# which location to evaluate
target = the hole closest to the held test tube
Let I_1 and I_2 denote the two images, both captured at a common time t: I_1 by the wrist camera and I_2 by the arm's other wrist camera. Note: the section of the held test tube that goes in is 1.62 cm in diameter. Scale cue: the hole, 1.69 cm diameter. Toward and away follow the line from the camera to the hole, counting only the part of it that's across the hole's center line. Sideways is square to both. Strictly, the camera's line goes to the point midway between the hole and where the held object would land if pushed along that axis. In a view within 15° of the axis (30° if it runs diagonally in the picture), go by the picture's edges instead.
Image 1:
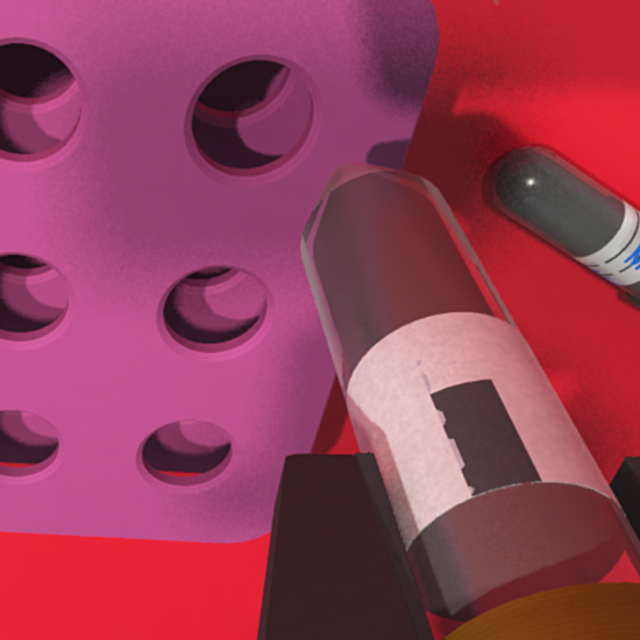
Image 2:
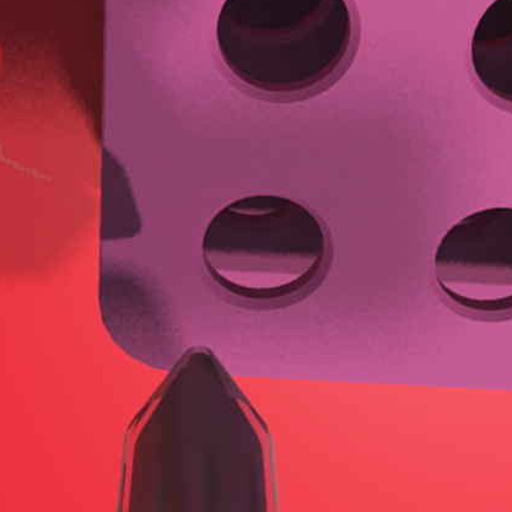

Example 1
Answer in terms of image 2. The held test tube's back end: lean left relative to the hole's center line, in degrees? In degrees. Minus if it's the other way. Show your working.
Tip at (199, 359)
20 mm back along its center line: (197, 491)
If it were straight, that would be at (199, 491)
The difference has a component of 1.7 px left
At about 9.84 px/mm, that's 1.7 / 9.84 = 0.2 mm
Its back end leans asin(0.2 / 20) = 1° that way, so its tip points right
Answer: 1

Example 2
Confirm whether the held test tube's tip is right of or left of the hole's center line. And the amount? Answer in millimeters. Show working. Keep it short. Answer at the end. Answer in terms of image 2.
Tip at (199, 359), hole at (263, 252)
Gap along the axis ≈ 19.3 mm
Pushed straight in, it lands at (198, 266)
Its miss has a component of 65.5 px left
Scale that way ≈ 7.26 px/mm
Offset = 65.5 / 7.26 = 9.0 mm
Answer: 9.0 mm left

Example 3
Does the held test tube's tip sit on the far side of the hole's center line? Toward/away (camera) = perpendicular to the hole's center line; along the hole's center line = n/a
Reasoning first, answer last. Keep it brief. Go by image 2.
Image 2: tip at (199, 359), hole at (263, 252)
Image 1: tip at (347, 176), hole at (253, 124)
Let g be the gap along the axis, d the offset away from image 2's camera, and s the offset to the right in image 2
s ≈ -9.0 mm
In image 2 it looks 11.7 mm out along the axis: 0.56 g + 0.83 d + 0.05 s = 11.7
In image 1 it looks 9.5 mm out along the axis: 0.43 g - 0.85 d - 0.29 s = 9.5
Solving: g = 19.3 mm, d = 1.6 mm
Answer: Yes
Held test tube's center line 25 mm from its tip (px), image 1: (397, 291)
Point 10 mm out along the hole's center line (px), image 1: (262, 157)
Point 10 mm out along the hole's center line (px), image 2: (268, 297)
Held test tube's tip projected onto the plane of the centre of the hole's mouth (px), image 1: (320, 109)

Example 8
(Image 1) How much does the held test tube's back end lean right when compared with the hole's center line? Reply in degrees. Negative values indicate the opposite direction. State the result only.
0

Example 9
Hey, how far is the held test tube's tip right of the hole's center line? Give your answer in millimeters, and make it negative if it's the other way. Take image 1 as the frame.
9.0

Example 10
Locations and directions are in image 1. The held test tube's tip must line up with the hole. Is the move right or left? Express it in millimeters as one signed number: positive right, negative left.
-9.0
